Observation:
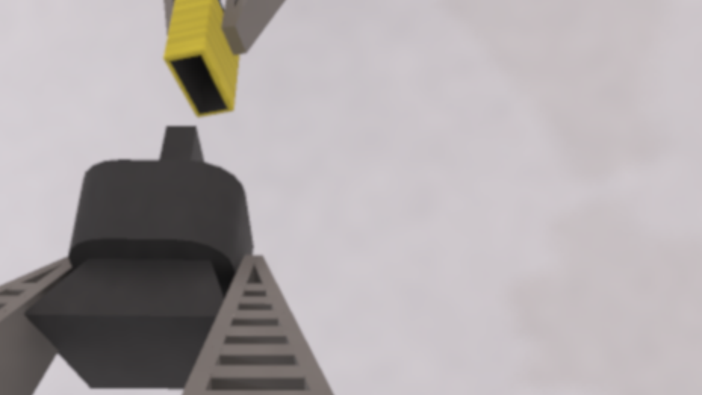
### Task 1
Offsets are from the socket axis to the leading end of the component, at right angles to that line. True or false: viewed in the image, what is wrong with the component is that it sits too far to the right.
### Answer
False
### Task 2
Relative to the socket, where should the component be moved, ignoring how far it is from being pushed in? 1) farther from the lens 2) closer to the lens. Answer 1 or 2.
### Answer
2
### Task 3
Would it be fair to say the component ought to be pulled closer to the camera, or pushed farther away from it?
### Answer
pulled
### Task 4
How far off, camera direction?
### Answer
11.9 mm too far from the camera.
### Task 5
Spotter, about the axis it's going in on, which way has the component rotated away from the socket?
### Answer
Clockwise
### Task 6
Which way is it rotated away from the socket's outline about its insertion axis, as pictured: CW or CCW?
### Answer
CW
